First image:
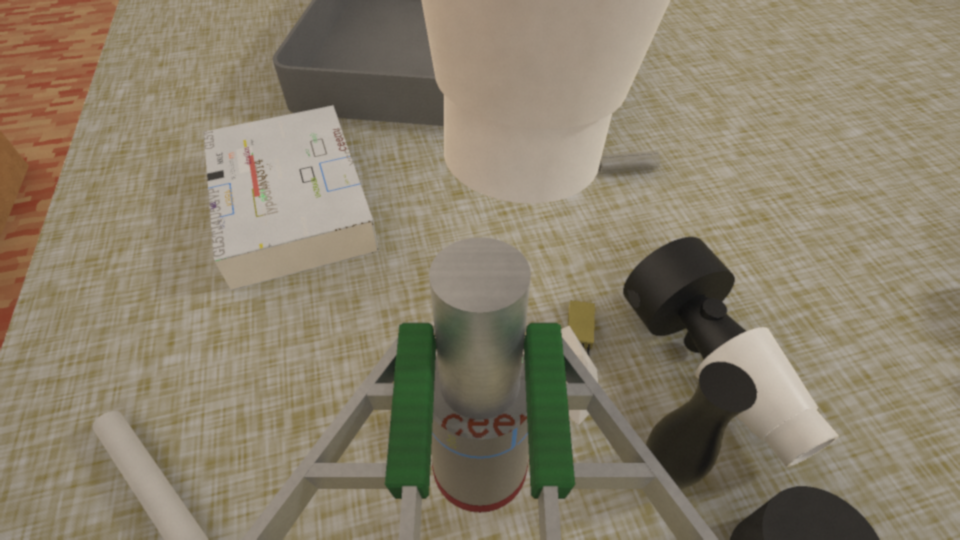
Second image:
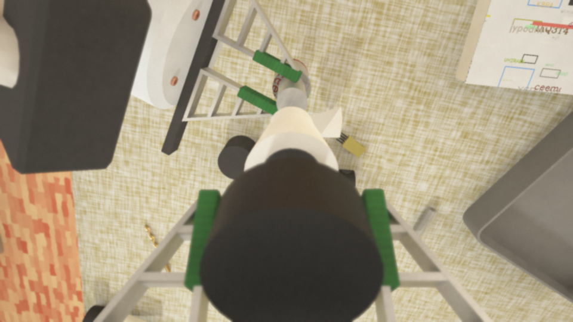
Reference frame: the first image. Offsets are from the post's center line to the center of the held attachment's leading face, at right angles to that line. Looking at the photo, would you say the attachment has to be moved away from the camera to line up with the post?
No

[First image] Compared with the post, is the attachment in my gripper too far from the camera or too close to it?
It's too far from the camera.

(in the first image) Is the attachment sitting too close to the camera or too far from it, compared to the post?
Too far

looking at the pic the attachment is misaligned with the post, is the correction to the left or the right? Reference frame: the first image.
to the left

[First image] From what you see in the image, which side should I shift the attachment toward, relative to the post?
The left

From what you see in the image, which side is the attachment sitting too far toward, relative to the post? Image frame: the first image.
The right

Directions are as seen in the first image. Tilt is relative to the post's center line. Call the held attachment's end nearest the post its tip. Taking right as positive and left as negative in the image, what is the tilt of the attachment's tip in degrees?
-3°
